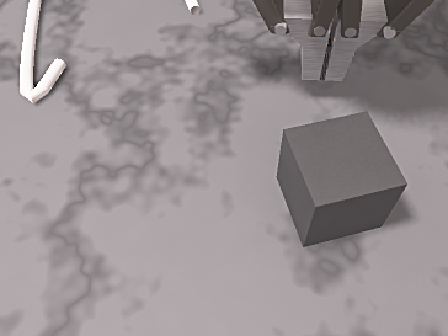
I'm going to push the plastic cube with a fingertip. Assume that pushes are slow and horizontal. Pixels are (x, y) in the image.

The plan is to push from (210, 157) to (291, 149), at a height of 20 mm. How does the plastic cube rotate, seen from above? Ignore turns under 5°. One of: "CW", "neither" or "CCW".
CW
